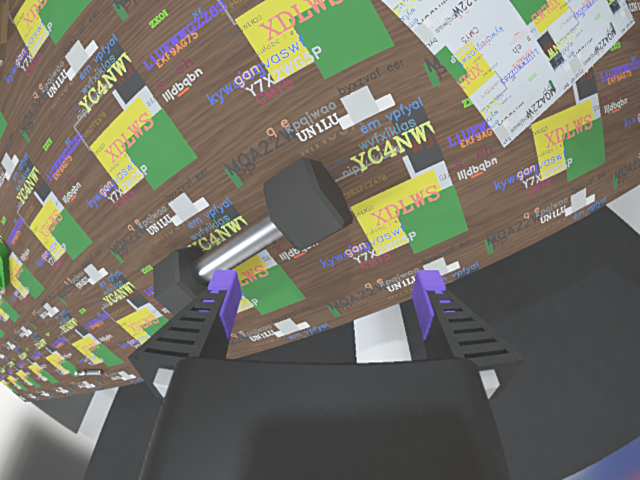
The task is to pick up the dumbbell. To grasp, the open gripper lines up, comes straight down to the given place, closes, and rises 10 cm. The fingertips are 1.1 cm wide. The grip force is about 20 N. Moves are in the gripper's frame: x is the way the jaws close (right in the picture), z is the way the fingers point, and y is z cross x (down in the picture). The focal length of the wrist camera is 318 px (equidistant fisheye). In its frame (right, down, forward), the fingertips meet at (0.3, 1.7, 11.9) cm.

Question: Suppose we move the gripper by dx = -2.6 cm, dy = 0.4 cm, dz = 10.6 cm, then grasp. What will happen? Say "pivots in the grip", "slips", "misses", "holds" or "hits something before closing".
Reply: slips
